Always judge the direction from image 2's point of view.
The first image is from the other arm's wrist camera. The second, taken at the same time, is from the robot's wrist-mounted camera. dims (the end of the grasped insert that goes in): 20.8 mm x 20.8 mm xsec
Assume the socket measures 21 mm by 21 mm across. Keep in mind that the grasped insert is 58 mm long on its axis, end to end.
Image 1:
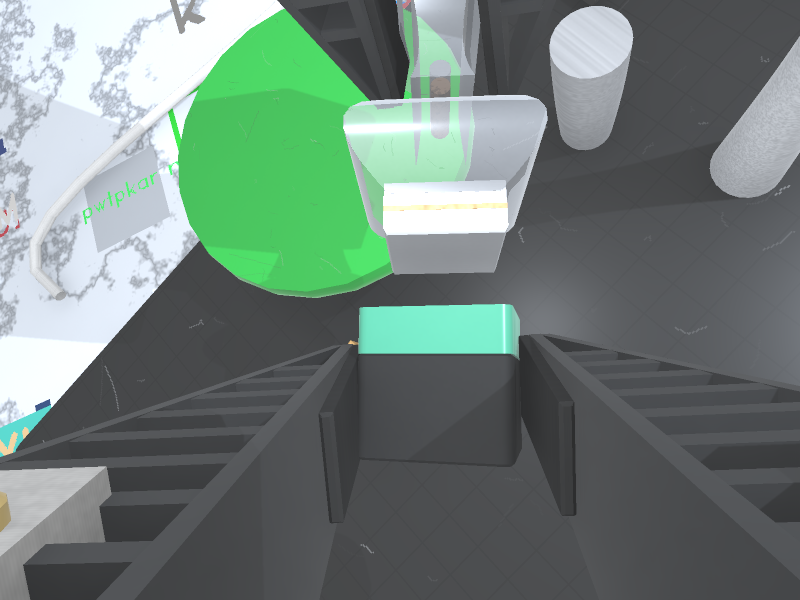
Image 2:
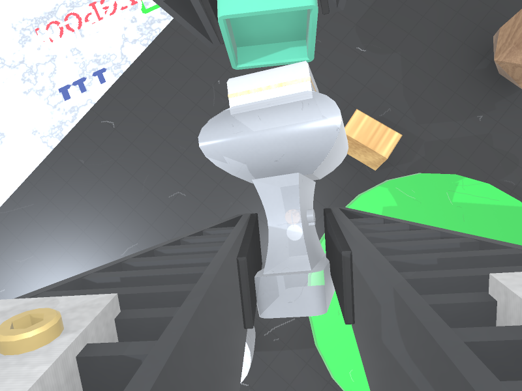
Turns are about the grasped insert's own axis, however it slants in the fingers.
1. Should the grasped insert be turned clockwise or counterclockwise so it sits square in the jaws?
clockwise
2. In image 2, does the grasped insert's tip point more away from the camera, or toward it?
away
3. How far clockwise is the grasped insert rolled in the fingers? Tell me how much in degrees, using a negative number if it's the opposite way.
-11
